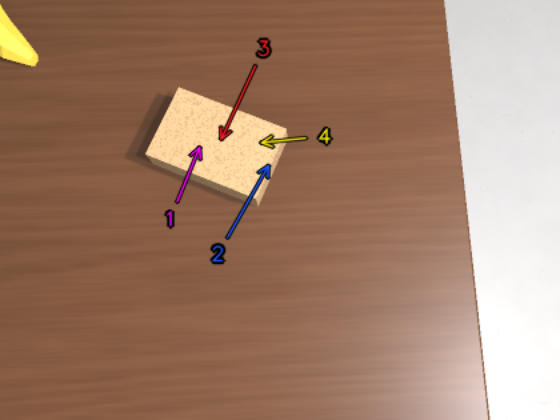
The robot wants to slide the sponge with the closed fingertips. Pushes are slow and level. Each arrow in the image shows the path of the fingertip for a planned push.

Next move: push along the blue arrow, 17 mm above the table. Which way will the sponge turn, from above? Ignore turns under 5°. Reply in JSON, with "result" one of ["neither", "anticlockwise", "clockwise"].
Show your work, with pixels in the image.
The push goes from (227, 237) to (268, 165).
In the image, it goes mostly up.
The center of mass is at (218, 146).
The push's line passes right of the center of mass.
Pushing up, right of the center of mass, turns it counterclockwise.
Answer: {"result": "anticlockwise"}
